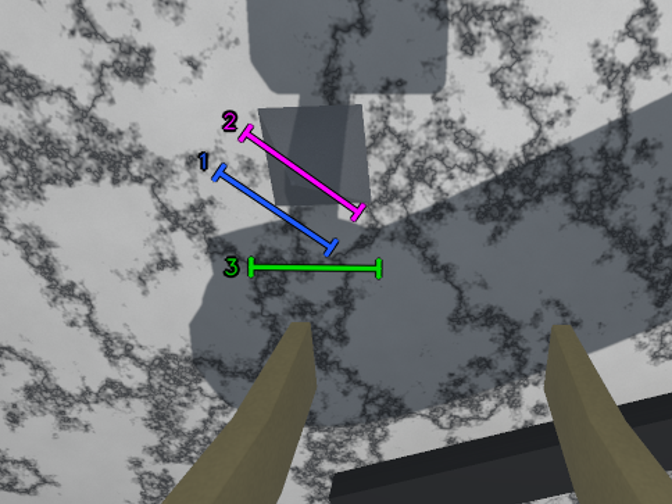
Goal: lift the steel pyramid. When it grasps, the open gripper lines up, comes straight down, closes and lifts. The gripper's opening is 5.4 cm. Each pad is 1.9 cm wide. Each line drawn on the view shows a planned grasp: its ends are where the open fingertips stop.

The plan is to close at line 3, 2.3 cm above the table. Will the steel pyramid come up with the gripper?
No
